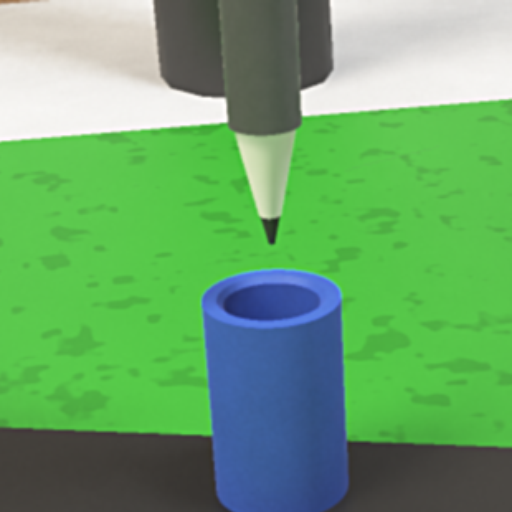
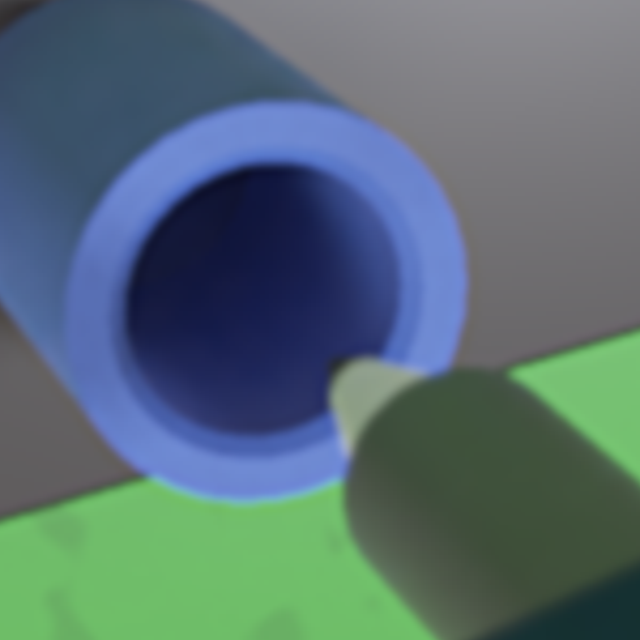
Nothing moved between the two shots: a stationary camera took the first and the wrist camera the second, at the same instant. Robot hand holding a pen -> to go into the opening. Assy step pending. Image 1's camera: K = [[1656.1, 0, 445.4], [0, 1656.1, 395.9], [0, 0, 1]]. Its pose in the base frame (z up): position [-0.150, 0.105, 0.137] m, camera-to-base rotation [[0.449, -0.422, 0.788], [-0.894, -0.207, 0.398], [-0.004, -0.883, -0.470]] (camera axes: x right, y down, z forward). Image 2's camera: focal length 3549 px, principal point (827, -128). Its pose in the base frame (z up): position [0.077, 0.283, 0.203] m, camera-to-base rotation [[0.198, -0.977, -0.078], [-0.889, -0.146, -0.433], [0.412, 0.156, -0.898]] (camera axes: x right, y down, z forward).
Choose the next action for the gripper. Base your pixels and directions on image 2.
It's lined up and straight, so push it straight in.
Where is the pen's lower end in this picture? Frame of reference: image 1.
(271, 243)
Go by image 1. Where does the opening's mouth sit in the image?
(271, 297)
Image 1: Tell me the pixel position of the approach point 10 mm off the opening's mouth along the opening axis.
(267, 234)
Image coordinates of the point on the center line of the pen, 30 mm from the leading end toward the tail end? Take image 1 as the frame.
(260, 38)
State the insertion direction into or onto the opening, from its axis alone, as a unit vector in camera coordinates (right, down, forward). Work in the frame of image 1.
[0.00, 0.88, 0.47]
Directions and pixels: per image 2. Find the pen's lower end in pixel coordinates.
(337, 365)
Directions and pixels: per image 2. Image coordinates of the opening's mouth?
(269, 303)
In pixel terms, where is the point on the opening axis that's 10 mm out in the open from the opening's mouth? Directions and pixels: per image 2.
(326, 359)
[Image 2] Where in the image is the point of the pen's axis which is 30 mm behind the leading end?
(551, 574)
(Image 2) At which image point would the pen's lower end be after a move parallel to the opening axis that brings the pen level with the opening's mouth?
(286, 315)
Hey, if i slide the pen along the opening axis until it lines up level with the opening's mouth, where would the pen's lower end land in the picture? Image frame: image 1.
(275, 300)
